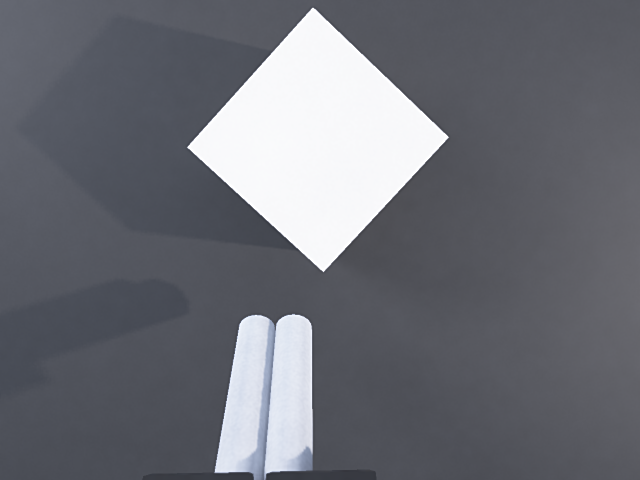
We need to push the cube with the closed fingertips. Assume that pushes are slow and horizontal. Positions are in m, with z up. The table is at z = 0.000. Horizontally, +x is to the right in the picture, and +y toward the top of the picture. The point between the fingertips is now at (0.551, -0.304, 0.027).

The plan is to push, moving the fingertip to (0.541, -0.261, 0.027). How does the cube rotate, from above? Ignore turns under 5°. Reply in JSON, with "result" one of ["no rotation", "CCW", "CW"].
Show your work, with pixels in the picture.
The push goes from (276, 326) to (232, 153).
In the picture, it goes mostly up.
The center of mass is at (317, 151).
The push's line passes left of the center of mass.
Pushing up, left of the center of mass, turns it clockwise.
Answer: {"result": "CW"}
